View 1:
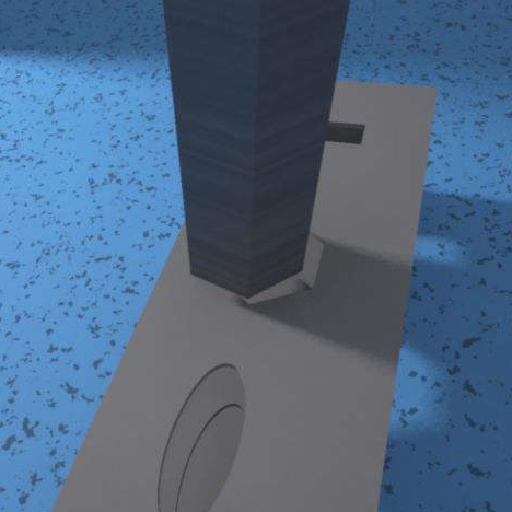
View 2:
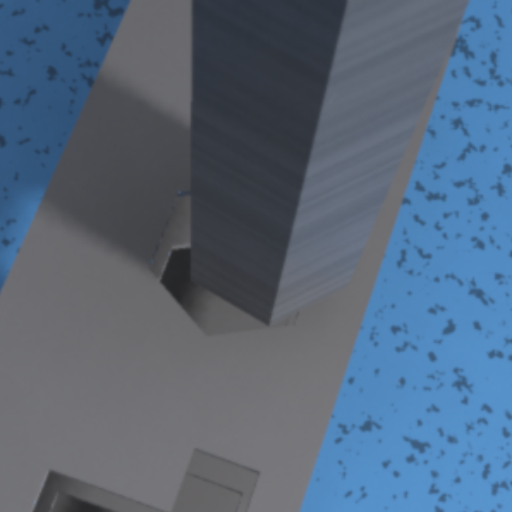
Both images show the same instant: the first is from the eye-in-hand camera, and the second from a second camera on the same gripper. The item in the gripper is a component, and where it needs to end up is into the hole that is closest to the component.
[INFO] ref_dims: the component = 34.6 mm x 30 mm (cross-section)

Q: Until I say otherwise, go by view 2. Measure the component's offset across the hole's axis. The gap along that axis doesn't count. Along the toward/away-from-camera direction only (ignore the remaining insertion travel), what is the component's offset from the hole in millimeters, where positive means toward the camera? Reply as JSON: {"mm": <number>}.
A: {"mm": -3}
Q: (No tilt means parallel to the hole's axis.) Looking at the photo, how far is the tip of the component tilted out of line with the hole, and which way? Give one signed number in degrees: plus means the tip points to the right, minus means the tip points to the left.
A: 5°
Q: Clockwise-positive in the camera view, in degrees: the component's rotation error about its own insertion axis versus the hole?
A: -18°
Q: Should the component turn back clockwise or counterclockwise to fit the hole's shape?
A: clockwise
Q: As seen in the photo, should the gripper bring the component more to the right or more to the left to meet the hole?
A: It should bring it more to the left.
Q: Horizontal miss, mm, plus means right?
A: 5 mm
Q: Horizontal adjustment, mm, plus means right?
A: -5 mm
